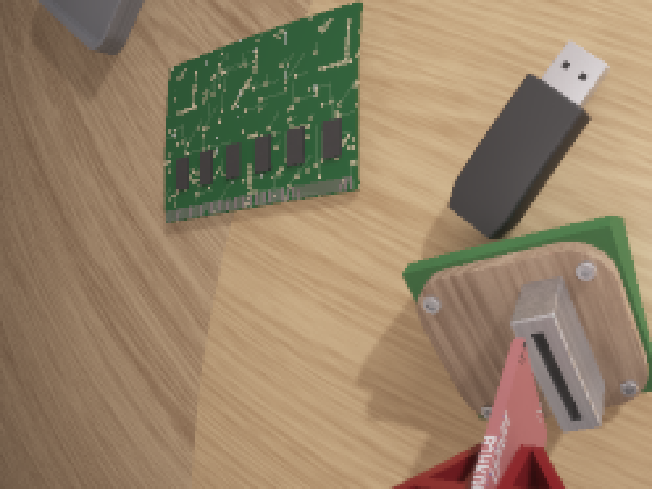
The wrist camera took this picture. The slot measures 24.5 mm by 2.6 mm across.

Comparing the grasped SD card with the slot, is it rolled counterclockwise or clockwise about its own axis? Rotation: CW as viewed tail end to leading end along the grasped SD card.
Clockwise
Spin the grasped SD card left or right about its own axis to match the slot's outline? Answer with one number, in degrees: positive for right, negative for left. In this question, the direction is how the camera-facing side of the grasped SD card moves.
-11
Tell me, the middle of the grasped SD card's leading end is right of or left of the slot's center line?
Left
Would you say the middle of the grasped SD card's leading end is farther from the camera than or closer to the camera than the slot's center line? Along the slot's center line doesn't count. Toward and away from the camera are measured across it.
Closer
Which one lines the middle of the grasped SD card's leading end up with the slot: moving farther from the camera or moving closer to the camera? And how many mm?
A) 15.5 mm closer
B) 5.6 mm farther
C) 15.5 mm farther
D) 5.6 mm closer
B
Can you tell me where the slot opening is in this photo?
(558, 379)
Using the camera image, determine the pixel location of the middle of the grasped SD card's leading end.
(531, 388)
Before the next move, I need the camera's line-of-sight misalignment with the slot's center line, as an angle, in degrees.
43
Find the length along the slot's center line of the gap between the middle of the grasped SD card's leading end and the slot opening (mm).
10.0
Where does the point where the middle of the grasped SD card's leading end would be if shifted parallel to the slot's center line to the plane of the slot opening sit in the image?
(538, 354)
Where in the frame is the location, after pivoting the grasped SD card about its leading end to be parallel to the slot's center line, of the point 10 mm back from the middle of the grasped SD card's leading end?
(523, 428)
